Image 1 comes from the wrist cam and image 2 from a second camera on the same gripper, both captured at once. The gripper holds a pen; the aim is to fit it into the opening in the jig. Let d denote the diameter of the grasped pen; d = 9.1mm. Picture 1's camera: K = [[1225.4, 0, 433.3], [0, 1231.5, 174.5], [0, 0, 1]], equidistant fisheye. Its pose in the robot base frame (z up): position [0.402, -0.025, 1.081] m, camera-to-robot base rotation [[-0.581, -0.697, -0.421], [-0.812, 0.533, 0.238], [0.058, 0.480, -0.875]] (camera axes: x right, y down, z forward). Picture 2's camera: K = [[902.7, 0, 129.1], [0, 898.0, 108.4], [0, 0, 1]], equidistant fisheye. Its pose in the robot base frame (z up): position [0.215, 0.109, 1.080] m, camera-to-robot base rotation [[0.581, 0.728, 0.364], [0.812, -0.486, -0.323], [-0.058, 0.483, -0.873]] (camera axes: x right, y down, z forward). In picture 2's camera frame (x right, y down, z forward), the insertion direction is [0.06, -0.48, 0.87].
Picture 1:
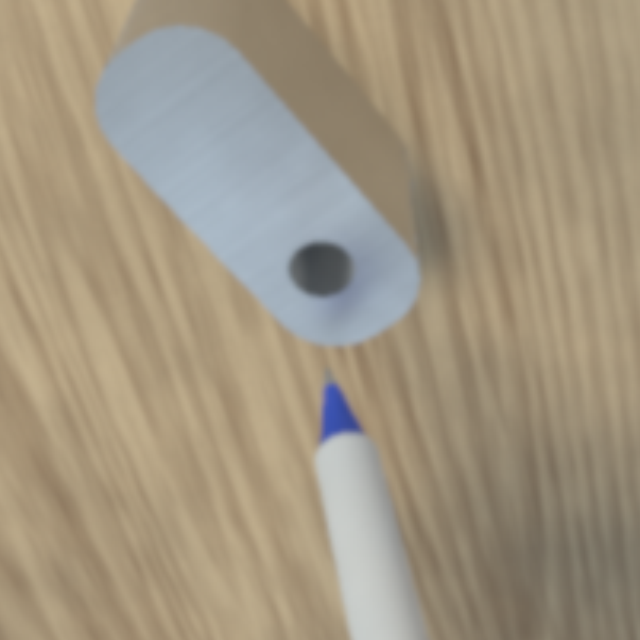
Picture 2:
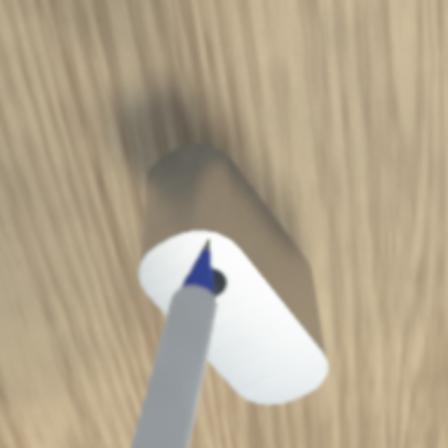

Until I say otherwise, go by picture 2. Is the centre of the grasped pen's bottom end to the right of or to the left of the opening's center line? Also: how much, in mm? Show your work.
Leading end at (208, 239), opening at (205, 283)
Gap along the axis ≈ 4.3 mm
Pushed straight in, it lands at (208, 227)
Its miss has a component of 3.8 px to the right
Scale that way ≈ 4.6 px/mm
Offset = 3.8 / 4.6 = 0.8 mm
Final answer: Right, 0.8 mm
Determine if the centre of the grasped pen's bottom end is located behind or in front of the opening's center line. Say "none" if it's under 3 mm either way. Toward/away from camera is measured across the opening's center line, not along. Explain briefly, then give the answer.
Picture 2: leading end at (208, 239), opening at (205, 283)
Picture 1: leading end at (327, 370), opening at (321, 269)
Let g be the gap along the axis, d the offset away from picture 2's camera, and s the offset to the right in picture 2
s ≈ 0.8 mm
In picture 2 it looks -9.2 mm out along the axis: 0.64 g + 0.77 d = -9.2
In picture 1 it looks 15.5 mm out along the axis: 0.55 g - 0.83 d + 0.12 s = 15.5
Solving: g = 4.4 mm, d = -15.6 mm
Final answer: In front
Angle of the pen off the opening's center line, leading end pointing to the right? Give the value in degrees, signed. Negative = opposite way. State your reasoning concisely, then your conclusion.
Leading end at (208, 239)
50 mm back along its center line: (167, 416)
If it were straight, that would be at (211, 419)
The difference has a component of 44.4 px to the left
At about 6.05 px/mm, that's 44.4 / 6.05 = 7.3 mm
Its back end leans asin(7.3 / 50) = 8° that way, so its leading end points to the right
Final answer: 8
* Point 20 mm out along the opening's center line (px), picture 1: (318, 349)
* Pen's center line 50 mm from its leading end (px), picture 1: (382, 610)
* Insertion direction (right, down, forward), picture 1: [-0.06, -0.48, 0.88]
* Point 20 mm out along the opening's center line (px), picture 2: (206, 345)
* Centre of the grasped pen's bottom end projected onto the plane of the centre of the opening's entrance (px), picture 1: (327, 353)
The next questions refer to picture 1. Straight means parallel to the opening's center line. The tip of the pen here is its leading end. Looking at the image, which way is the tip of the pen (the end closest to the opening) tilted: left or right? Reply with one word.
left
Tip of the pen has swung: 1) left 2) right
1
